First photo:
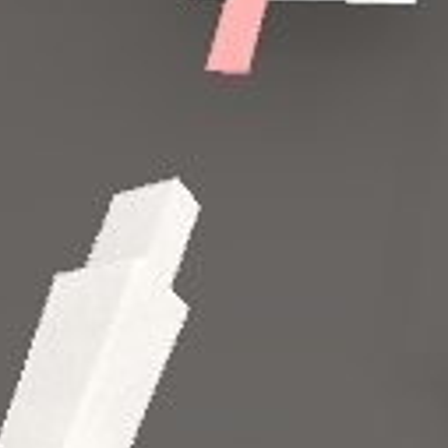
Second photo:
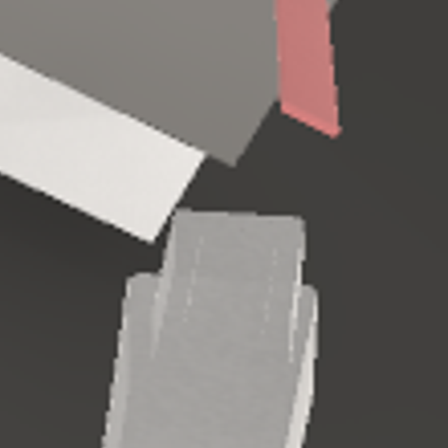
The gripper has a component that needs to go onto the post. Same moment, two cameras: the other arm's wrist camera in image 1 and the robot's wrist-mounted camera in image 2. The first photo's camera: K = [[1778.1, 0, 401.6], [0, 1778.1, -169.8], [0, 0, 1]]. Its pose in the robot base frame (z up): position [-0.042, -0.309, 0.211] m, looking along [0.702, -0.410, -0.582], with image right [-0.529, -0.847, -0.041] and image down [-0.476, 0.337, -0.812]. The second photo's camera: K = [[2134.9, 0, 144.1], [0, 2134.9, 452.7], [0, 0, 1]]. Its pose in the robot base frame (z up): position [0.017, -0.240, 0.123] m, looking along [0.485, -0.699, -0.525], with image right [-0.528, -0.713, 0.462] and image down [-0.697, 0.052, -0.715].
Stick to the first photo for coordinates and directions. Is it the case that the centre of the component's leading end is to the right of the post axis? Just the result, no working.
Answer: No

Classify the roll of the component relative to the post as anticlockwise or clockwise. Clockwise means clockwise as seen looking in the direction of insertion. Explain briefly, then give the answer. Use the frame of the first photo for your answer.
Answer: Across its leading end, its midline runs from (146, 184) to (170, 212)
Matched to the post, that would run from (155, 184) to (161, 212)
So it's rolled about 28° anticlockwise
Answer: Anticlockwise

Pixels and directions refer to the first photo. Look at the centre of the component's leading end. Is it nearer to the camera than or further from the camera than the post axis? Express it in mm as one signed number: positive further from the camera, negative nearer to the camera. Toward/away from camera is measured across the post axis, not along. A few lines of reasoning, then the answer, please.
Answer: The first photo: leading end at (158, 198), post at (227, 69)
The second photo: leading end at (238, 242), post at (309, 119)
Let g be the gap along the axis, d the offset away from the first photo's camera, and s the offset to the right in the first photo
s ≈ -3.8 mm
In the first photo it looks 16.7 mm out along the axis: 0.71 g + 0.71 d + 0.01 s = 16.7
In the second photo it looks -5.9 mm across the axis (right is positive): -0.78 d + 0.62 s = -5.9
Solving: g = 19.0 mm, d = 4.5 mm
Answer: 4.5

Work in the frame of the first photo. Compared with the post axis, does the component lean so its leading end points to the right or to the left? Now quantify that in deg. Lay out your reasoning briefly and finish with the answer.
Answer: Leading end at (158, 198)
30 mm back along its center line: (73, 417)
If it were straight, that would be at (94, 412)
The difference has a component of 18.7 px to the left
At about 9.51 px/mm, that's 18.7 / 9.51 = 2.0 mm
Its rear end leans asin(2.0 / 30) = 4° that way, so its leading end points to the right
Answer: 4 degrees right

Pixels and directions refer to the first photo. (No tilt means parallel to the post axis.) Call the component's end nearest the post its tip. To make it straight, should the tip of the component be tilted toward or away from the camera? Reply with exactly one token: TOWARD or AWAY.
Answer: AWAY

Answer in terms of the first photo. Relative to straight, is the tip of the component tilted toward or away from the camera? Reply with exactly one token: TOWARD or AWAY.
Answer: TOWARD
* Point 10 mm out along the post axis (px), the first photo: (211, 126)
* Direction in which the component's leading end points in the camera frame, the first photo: [0.19, -0.62, 0.76]
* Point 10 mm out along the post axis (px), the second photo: (314, 178)
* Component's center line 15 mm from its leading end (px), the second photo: (219, 350)
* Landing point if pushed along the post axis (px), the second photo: (237, 125)
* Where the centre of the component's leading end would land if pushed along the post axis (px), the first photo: (191, 85)

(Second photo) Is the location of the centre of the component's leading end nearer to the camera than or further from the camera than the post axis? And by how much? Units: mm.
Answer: 0.1 mm further
